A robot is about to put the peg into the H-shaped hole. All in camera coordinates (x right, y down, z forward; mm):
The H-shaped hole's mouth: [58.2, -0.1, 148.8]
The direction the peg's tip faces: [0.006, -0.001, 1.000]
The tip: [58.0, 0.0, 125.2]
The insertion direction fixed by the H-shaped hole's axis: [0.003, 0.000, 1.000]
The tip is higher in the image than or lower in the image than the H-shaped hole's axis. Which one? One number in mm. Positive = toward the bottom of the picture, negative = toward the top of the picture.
0.0

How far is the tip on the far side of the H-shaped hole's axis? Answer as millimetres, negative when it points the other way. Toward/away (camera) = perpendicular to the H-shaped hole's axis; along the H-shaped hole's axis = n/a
-0.2

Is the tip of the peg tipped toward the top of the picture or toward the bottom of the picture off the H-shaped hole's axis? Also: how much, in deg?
0 deg

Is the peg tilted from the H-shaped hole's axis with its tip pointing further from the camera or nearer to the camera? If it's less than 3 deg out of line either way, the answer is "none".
none
